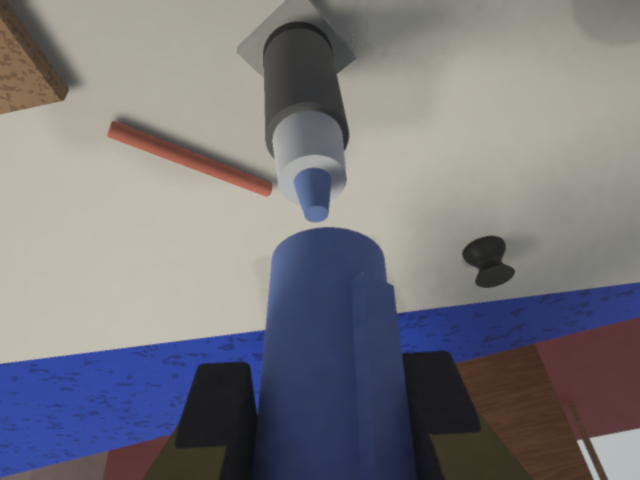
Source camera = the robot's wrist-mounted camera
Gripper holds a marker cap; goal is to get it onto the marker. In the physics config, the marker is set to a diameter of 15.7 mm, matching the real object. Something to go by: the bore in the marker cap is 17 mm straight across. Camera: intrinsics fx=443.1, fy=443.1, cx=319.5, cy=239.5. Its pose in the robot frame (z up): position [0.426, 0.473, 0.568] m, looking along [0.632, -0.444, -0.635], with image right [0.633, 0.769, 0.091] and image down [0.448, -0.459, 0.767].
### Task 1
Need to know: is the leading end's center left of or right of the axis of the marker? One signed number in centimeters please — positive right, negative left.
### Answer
+0.10
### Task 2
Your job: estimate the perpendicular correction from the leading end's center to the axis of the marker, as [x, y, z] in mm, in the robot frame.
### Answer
[0.7, -1.7, 0.0]
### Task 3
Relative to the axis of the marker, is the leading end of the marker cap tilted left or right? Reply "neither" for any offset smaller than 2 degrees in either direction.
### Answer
right
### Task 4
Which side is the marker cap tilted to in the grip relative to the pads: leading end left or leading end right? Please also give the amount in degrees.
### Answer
2.7 degrees right
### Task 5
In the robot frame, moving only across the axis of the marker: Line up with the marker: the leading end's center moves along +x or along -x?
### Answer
+x
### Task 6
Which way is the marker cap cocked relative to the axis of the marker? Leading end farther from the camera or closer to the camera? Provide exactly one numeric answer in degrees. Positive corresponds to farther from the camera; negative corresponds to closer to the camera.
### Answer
-0.2
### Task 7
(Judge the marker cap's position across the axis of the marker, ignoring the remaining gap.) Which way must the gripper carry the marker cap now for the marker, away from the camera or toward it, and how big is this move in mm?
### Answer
Away from the camera, 1.6 mm.
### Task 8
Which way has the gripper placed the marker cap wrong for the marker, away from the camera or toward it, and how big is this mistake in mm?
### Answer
Toward the camera, 1.6 mm.
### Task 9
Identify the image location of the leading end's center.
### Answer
(328, 262)
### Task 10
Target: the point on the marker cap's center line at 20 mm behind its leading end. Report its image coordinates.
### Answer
(329, 375)
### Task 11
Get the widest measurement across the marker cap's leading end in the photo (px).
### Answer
112
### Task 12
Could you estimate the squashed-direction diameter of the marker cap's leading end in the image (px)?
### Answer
67
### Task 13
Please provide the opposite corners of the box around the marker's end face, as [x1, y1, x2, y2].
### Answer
[304, 206, 328, 222]
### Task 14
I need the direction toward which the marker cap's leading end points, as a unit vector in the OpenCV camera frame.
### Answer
[0.00, -0.78, 0.63]
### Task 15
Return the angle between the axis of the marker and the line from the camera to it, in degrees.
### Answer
47.2
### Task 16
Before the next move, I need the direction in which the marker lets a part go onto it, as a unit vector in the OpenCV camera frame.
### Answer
[-0.09, -0.77, 0.64]
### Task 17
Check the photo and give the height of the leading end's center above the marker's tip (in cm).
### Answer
1.29
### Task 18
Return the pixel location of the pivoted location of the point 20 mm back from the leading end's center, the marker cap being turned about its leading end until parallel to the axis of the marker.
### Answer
(342, 374)
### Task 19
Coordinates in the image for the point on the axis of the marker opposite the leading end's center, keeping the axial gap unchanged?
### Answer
(322, 268)
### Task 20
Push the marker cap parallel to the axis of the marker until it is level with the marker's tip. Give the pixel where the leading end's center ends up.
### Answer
(321, 208)
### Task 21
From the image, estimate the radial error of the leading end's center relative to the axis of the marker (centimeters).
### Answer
0.19
